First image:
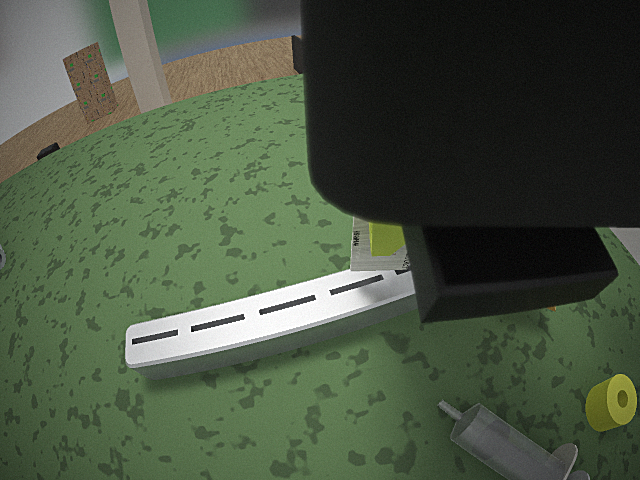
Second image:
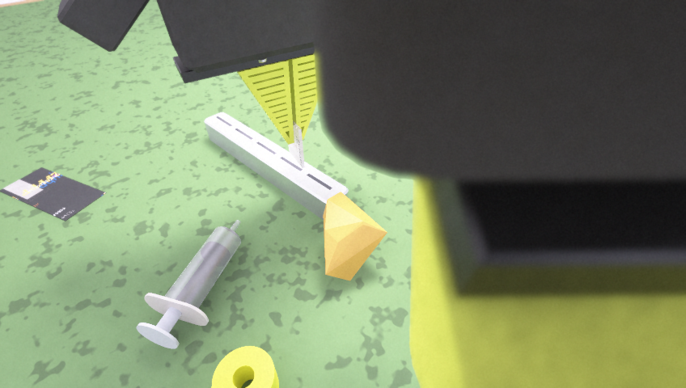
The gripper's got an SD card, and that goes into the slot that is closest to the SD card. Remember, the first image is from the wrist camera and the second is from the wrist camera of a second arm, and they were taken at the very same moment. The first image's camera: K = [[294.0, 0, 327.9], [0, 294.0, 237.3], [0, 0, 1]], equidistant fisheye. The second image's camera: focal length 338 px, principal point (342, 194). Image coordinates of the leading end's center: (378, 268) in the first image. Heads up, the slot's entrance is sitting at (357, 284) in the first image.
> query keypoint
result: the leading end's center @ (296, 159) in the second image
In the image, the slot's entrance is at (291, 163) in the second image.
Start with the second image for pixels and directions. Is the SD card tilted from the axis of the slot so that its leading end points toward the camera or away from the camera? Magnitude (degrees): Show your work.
Leading end at (296, 159)
20 mm back along its center line: (294, 136)
If it were straight, that would be at (294, 136)
The difference has a component of 0.0 px toward the camera
At about 0.77 px/mm, that's 0.0 / 0.77 = 0.0 mm
Its top leans asin(0.0 / 20) = 0° that way
=> 0°
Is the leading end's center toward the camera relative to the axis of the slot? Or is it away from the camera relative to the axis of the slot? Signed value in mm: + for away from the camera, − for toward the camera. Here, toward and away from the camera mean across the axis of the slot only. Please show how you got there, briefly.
The second image: leading end at (296, 159), slot at (291, 163)
The first image: leading end at (378, 268), slot at (357, 284)
Let g be the gap along the axis, d the offset away from the second image's camera, and s the offset to the right in the second image
s ≈ 4.7 mm
In the second image it looks 2.6 mm out along the axis: 0.8 g + 0.6 d - 0.01 s = 2.6
In the first image it looks 8.3 mm across the axis (right is positive): -0.98 d + 0.18 s = 8.3
Solving: g = 9.0 mm, d = -7.6 mm
=> -7.6
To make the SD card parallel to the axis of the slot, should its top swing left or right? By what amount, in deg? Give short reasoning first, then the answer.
Leading end at (296, 159)
20 mm back along its center line: (294, 136)
If it were straight, that would be at (294, 136)
The difference has a component of 0.0 px right
At about 1.43 px/mm, that's 0.0 / 1.43 = 0.0 mm
Its top leans asin(0.0 / 20) = 0° that way
=> 0°
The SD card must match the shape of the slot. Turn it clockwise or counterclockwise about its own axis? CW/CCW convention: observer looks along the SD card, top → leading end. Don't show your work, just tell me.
Counterclockwise
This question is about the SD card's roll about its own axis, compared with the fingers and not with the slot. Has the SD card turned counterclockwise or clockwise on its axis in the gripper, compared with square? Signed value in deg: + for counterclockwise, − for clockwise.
0
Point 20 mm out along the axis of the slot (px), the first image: (360, 257)
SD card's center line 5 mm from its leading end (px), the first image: (380, 261)
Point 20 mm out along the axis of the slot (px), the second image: (288, 141)
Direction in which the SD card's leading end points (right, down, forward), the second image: [0.00, 0.74, 0.67]
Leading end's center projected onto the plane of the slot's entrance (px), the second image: (297, 168)
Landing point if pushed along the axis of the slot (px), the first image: (376, 280)
